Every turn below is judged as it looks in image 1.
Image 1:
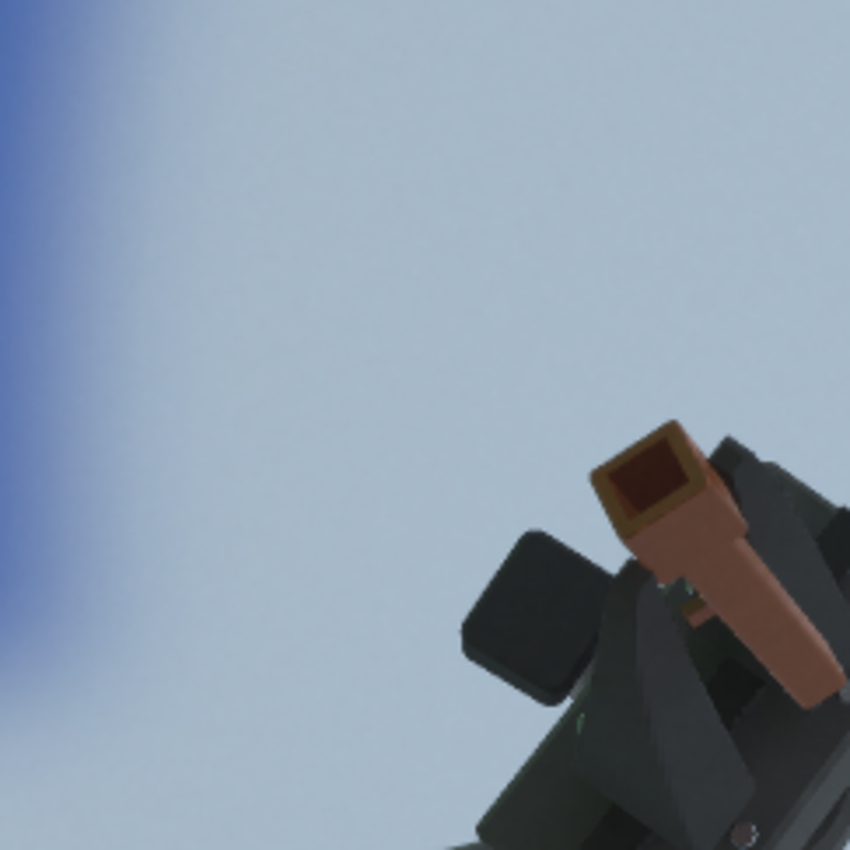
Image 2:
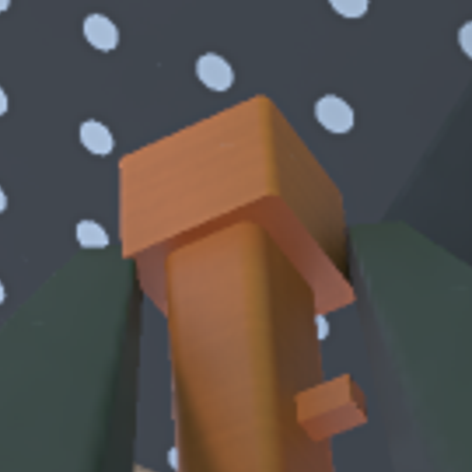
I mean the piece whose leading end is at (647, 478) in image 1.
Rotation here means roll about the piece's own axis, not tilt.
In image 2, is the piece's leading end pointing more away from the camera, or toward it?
away
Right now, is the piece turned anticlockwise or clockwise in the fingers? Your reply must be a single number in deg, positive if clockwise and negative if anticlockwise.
26
